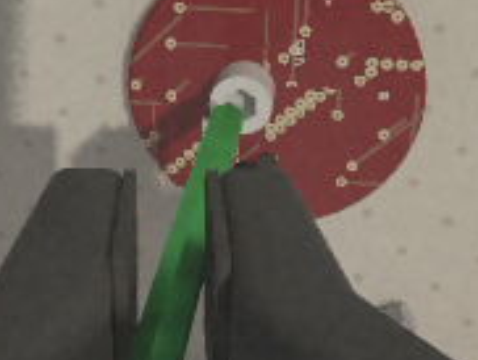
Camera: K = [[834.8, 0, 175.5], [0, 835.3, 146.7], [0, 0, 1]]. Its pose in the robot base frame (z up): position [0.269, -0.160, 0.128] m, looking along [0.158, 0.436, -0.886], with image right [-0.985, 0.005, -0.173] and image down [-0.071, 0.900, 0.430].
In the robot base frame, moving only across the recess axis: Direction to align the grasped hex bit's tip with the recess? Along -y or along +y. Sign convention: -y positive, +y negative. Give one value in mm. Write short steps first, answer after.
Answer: Move right ≈ 1.4 mm, along [-0.97, 0.23, 0.00]
Move farther from the camera ≈ 1.9 mm, along [0.23, 0.97, 0.00]
y: 1.4 × 0.23 + 1.9 × 0.97 = 2.2 mm
Final answer: -2.2

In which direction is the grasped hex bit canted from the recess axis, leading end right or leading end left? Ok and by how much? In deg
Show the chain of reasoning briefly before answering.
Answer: Leading end at (227, 116)
50 mm back along its center line: (164, 330)
If it were straight, that would be at (164, 330)
The difference has a component of 0.0 px left
At about 10.78 px/mm, that's 0.0 / 10.78 = 0.0 mm
Its rear end leans asin(0.0 / 50) = 0° that way
Final answer: 0°

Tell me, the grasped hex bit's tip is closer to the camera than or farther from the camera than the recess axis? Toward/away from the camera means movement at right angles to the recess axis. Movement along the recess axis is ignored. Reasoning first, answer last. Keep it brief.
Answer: Leading end at (227, 116), recess at (240, 105)
Gap along the axis ≈ 9.4 mm
Pushed straight in, it lands at (234, 92)
Its miss has a component of 11.3 px closer to the camera
Scale that way ≈ 5.9 px/mm
Offset = 11.3 / 5.9 = 1.9 mm
Final answer: closer

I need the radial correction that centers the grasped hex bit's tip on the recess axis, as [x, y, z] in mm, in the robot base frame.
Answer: [-0.9, 2.2, 0.0]

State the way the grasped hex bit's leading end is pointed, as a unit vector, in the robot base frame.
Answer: [0.00, 0.00, -1.00]

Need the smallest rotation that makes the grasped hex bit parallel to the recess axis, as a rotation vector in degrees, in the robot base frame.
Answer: [0, 0, 0]
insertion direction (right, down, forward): [0.17, -0.43, 0.89]
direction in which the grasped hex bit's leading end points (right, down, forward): [0.17, -0.43, 0.89]
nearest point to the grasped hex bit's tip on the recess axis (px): (233, 130)
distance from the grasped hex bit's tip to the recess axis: 2.4 mm
